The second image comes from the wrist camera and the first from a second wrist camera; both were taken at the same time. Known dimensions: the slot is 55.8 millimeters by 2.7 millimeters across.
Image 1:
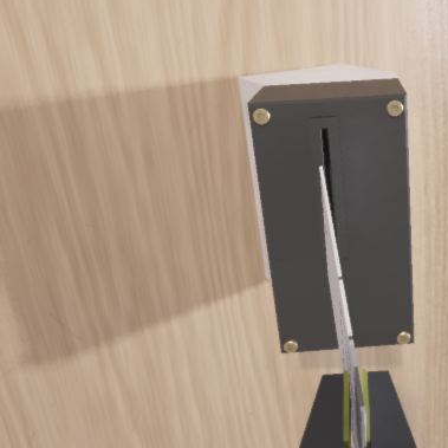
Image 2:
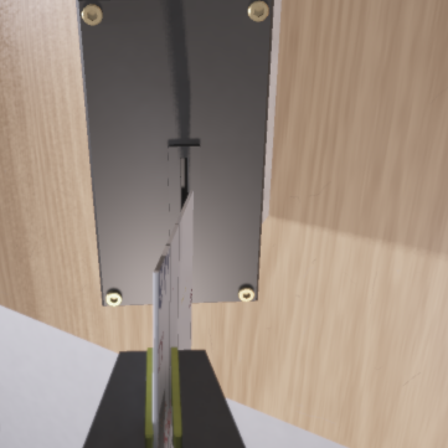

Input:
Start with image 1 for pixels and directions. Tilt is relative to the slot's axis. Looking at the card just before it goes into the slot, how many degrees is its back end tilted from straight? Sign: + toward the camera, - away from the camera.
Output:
-15.8°
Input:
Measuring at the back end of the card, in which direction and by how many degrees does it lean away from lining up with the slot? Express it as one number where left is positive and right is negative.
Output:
-10.1°
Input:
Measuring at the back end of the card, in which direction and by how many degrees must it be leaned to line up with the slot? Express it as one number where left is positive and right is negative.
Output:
+10.1°
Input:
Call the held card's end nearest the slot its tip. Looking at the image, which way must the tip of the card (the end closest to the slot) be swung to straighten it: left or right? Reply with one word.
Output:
right
